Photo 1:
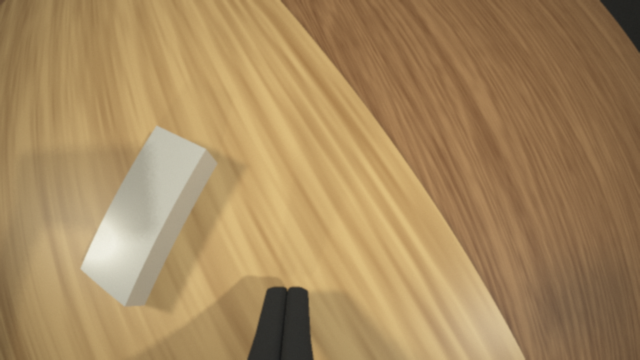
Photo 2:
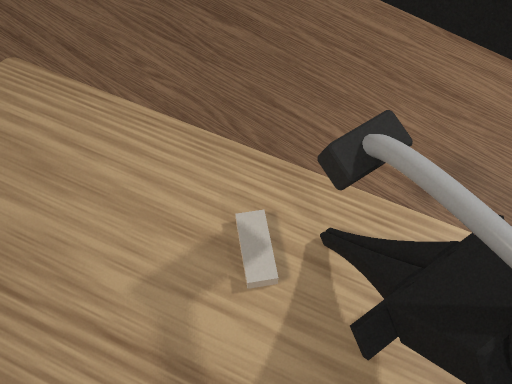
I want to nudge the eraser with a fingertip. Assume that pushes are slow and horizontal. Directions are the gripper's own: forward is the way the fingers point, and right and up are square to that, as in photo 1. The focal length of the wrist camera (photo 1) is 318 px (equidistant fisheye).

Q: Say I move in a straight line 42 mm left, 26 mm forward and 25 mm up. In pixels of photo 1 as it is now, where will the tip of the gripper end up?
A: [171, 182]

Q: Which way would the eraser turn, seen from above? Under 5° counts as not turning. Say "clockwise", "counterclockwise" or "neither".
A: counterclockwise

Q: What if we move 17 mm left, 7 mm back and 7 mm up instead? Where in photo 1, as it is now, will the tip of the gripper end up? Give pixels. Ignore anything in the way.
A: [223, 297]

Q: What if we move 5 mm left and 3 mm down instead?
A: [274, 303]
